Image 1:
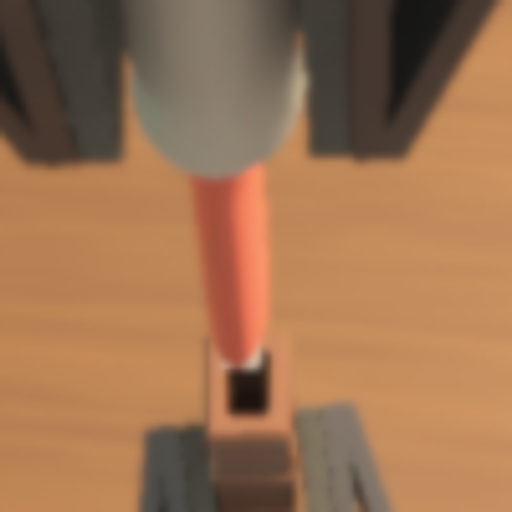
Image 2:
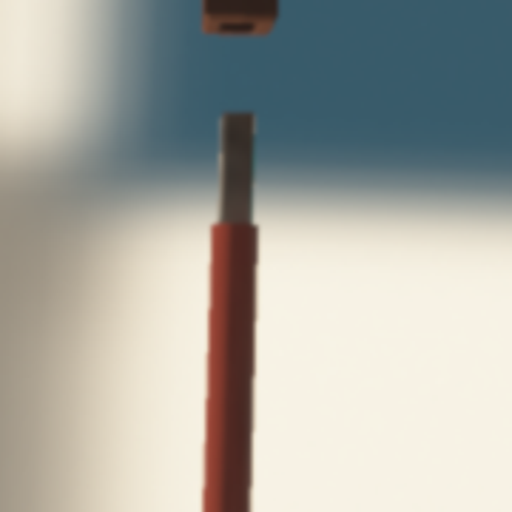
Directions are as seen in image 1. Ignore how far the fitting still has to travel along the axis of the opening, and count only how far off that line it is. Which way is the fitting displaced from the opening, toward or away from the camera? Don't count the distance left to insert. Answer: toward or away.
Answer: away
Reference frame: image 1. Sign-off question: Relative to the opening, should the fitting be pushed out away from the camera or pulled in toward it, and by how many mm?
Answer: In toward the camera, 1 mm
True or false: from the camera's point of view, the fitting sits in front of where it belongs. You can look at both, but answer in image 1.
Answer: False
